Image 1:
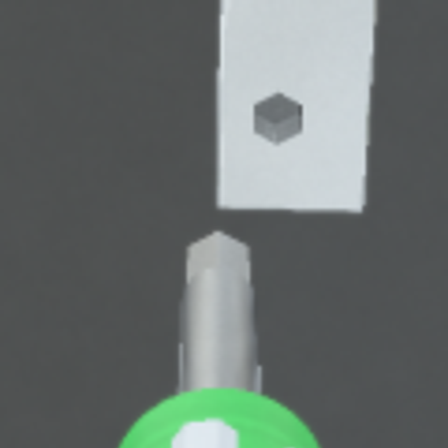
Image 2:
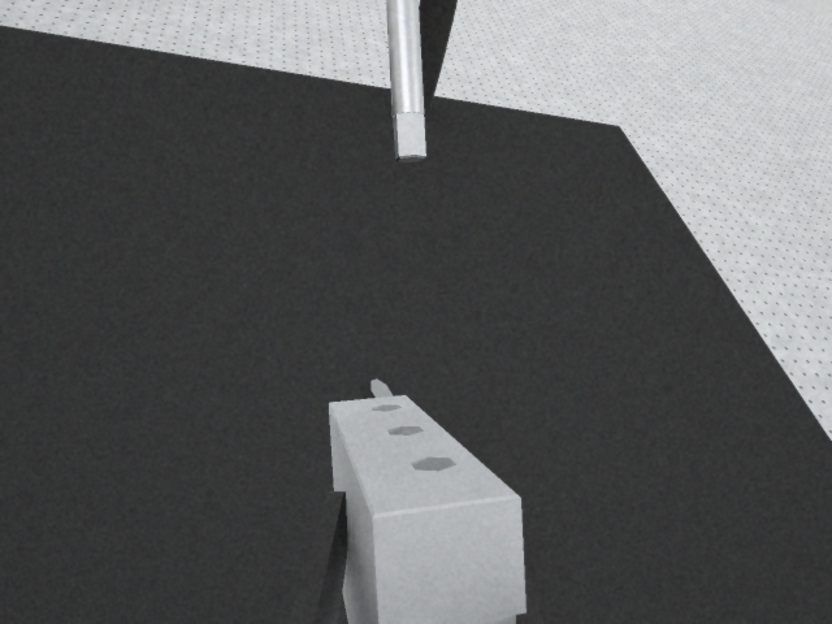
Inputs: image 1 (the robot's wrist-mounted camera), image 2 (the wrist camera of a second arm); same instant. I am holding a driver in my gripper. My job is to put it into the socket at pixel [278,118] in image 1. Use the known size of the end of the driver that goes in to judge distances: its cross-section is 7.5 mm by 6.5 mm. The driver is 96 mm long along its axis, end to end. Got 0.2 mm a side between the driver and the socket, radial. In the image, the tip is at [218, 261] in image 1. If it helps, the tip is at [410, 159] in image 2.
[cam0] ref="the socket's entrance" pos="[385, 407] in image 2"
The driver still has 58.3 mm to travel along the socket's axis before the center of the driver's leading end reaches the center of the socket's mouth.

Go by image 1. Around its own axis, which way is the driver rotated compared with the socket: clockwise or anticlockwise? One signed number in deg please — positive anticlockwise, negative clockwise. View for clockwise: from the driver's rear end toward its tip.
2

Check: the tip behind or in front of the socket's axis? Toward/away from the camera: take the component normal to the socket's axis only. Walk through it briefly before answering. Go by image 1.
Image 1: tip at [218, 261], socket at [278, 118]
Image 2: tip at [410, 159], socket at [385, 407]
Let g be the gap along the axis, d the offset away from image 1's camera, and s the offset to the right in image 1
s ≈ -8.3 mm
In image 1 it looks 14.6 mm out along the axis: 0.33 g + 0.94 d + 0.05 s = 14.6
In image 2 it looks 56.6 mm out along the axis: 0.98 g + 0.2 d - 0.05 s = 56.6
Solving: g = 58.2 mm, d = -4.5 mm
So: In front
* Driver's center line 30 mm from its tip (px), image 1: [218, 393]
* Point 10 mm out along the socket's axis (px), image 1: [280, 142]
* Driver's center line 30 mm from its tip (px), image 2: [403, 28]
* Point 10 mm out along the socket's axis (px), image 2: [383, 366]
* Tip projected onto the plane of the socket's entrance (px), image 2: [424, 407]
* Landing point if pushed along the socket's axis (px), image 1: [217, 93]

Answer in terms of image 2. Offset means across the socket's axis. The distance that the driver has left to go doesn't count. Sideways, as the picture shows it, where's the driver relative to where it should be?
Too far right

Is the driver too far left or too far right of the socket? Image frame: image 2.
right
